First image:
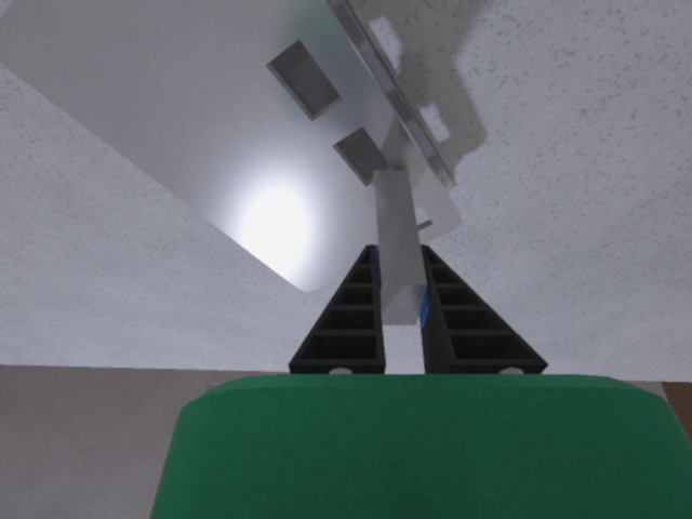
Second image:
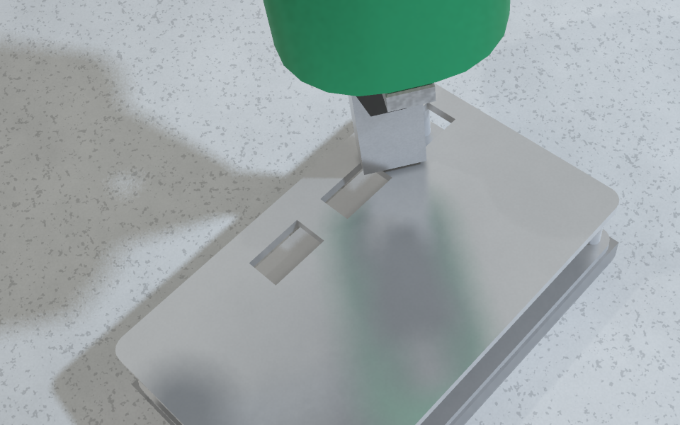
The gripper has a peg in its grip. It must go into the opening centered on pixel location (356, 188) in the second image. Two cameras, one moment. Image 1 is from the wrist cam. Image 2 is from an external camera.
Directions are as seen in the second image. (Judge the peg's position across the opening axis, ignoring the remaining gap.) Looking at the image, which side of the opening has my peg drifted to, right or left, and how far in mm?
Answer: Right, 13.3 mm
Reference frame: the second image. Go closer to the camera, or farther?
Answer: Closer.
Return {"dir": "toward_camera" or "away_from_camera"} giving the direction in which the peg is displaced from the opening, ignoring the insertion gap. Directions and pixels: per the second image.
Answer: {"dir": "away_from_camera"}
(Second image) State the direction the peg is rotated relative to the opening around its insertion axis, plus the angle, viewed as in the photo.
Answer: clockwise, 35°
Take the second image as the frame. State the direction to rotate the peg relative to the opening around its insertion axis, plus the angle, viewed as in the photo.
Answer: counterclockwise, 35°
